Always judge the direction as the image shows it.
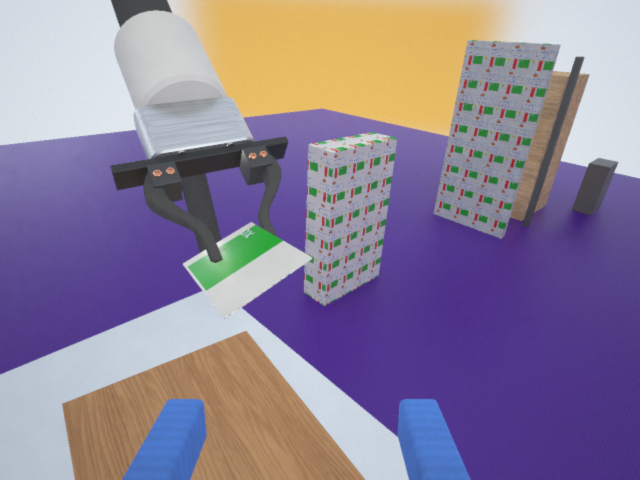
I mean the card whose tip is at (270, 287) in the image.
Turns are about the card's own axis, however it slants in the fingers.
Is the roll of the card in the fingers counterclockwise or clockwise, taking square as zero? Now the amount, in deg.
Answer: counterclockwise, 17°
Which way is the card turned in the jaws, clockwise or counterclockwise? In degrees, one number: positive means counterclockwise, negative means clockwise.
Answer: +17
